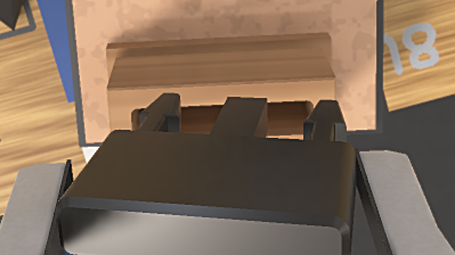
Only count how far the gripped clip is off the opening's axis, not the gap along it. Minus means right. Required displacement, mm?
4.8 mm

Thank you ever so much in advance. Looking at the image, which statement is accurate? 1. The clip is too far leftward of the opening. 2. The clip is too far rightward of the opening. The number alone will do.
2

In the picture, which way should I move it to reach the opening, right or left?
left

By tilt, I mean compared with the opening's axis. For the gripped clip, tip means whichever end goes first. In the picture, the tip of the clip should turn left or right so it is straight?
left

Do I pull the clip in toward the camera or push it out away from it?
Push it out away from the camera, 7.5 mm.
